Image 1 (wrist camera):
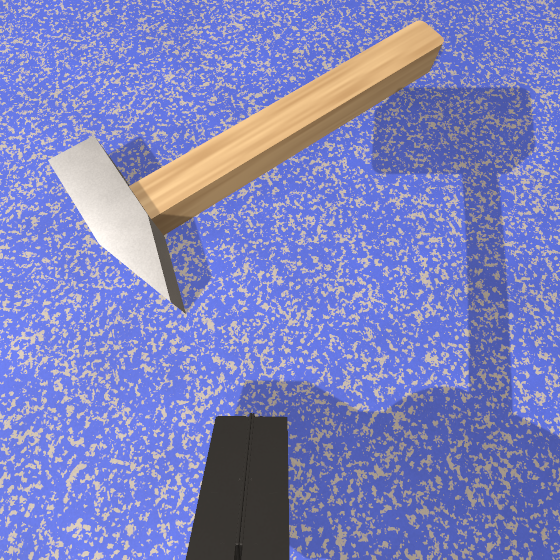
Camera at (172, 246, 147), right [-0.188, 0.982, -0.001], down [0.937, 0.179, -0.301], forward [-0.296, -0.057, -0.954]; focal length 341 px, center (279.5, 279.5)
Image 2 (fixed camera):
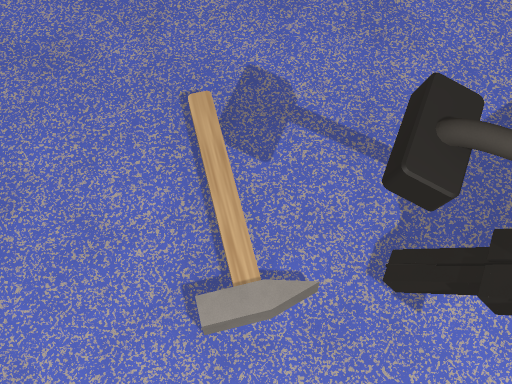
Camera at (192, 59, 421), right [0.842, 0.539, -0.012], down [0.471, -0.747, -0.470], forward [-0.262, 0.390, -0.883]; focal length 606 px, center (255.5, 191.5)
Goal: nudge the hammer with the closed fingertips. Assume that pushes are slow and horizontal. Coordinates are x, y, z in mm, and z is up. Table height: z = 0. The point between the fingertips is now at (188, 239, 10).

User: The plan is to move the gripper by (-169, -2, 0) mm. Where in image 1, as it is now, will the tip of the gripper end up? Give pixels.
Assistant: (318, 79)

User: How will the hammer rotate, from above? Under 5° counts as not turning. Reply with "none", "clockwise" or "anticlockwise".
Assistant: anticlockwise

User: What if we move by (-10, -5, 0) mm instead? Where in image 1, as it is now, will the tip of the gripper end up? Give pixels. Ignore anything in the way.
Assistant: (245, 396)

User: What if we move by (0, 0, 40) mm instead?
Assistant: (240, 446)

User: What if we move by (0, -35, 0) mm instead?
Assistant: (161, 410)
